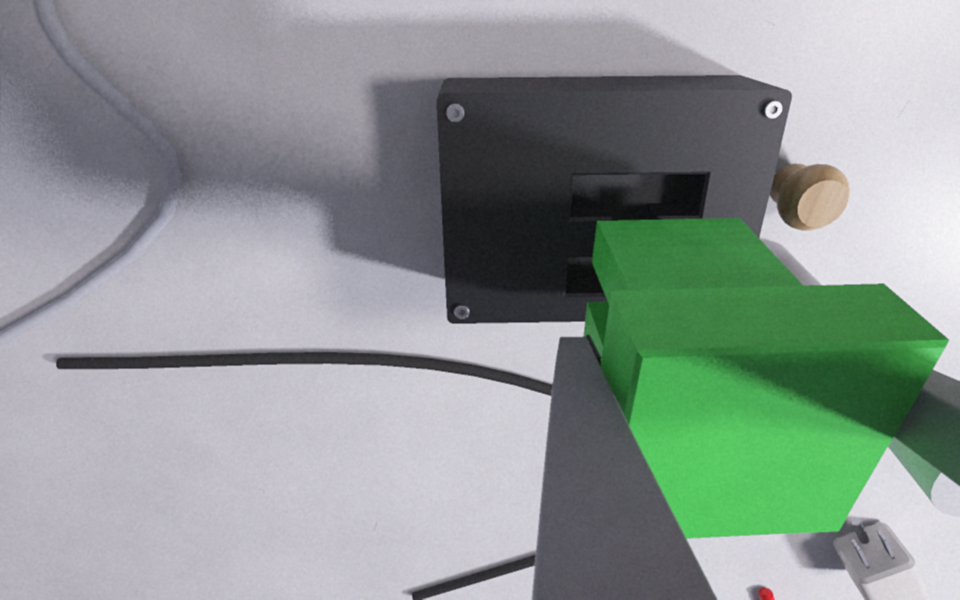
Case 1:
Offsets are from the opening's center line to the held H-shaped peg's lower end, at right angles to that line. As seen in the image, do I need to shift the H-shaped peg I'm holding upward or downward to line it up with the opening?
upward
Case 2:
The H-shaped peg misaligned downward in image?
Yes
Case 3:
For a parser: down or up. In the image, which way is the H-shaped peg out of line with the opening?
down
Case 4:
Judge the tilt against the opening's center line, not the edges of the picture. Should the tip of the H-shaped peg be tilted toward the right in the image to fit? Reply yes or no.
yes
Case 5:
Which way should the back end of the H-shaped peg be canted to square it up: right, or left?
It should be canted left.
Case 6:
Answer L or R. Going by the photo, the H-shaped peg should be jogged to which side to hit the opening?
L
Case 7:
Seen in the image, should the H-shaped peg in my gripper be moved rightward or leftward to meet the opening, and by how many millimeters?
Leftward, 4 mm
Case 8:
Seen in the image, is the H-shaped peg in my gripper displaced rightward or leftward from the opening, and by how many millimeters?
Rightward, 4 mm
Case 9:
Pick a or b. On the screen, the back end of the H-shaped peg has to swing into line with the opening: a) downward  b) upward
b
